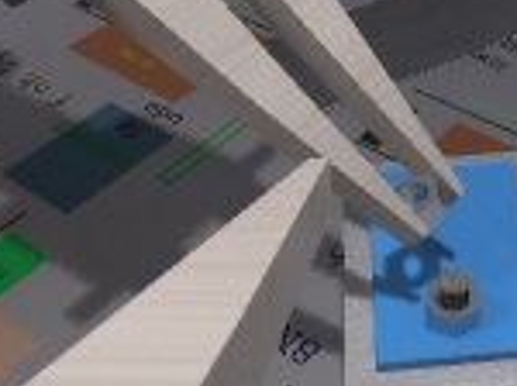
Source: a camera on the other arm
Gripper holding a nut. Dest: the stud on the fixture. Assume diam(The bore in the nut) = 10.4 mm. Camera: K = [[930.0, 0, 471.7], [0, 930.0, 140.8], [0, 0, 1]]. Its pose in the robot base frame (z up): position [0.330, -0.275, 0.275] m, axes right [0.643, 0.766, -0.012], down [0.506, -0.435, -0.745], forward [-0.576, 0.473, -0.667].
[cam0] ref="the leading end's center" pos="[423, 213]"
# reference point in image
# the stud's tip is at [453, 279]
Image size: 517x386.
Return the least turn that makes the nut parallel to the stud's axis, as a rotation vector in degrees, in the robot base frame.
[-17, 11, 0]
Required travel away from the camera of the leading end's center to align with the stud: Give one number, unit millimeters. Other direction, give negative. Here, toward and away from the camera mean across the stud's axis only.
-19.4
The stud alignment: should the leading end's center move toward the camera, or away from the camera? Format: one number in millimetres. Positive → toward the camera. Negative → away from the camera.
19.4
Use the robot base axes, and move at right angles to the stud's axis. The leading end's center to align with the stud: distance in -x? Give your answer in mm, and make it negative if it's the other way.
-20.3
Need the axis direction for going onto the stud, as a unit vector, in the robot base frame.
[0.00, 0.00, -1.00]
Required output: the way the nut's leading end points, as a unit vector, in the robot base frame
[0.18, 0.29, -0.94]
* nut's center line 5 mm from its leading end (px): [417, 203]
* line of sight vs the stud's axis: 40 degrees
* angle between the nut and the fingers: 38 degrees
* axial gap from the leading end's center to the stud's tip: 9.2 mm
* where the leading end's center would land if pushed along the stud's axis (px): [424, 233]
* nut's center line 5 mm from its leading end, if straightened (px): [422, 201]
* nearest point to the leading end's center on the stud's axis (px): [452, 259]
